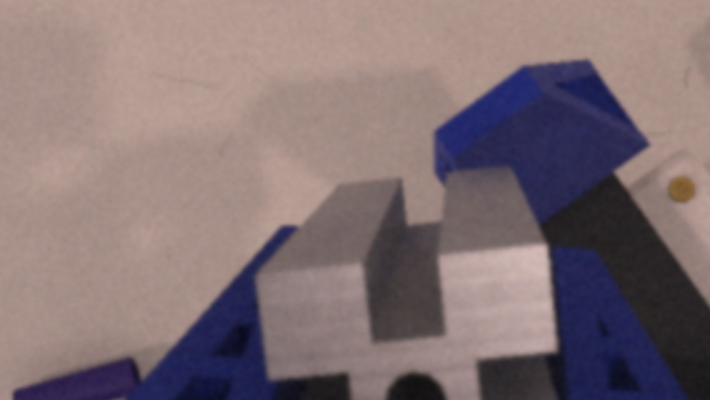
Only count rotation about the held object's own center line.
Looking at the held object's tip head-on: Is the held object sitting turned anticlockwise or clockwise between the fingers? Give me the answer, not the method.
clockwise

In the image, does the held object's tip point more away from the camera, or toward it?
away
